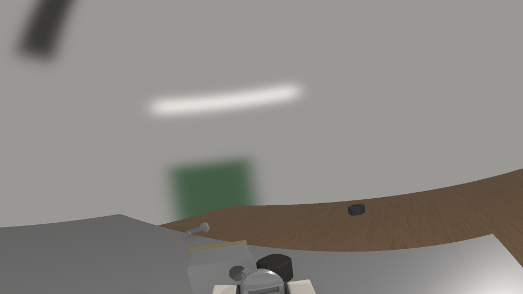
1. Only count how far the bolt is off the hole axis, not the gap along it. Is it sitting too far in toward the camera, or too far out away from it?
Too far out away from it

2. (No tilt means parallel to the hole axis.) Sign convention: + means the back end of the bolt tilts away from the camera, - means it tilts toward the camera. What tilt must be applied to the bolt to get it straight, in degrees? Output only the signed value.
+16.6

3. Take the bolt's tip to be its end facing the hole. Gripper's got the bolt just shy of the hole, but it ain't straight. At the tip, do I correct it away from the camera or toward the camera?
Toward

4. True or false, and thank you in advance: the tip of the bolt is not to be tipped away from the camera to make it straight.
True

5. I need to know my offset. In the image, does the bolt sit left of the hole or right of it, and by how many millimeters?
Right of it, 7.8 mm

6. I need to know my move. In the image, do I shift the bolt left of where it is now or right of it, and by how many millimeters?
Left of it, 7.8 mm
